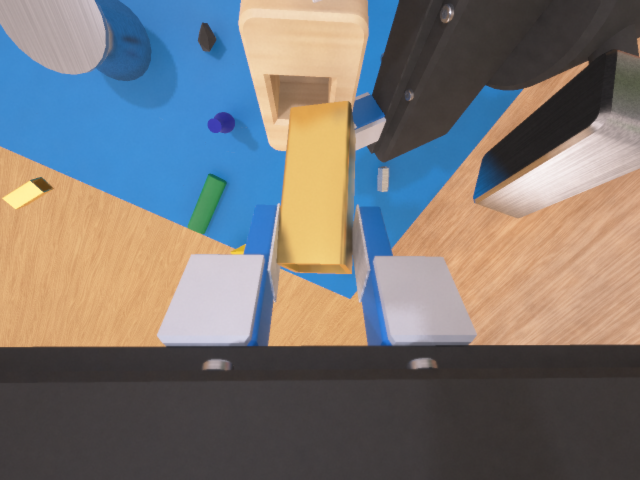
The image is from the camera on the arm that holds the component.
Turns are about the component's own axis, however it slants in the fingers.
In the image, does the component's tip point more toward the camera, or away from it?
away
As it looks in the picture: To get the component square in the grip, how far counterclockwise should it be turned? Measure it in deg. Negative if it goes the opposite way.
-14.7
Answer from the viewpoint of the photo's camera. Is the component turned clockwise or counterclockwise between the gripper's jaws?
counterclockwise
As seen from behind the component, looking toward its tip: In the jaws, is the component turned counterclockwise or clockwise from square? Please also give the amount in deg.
14.7° counterclockwise
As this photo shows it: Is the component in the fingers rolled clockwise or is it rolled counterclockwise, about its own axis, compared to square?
counterclockwise
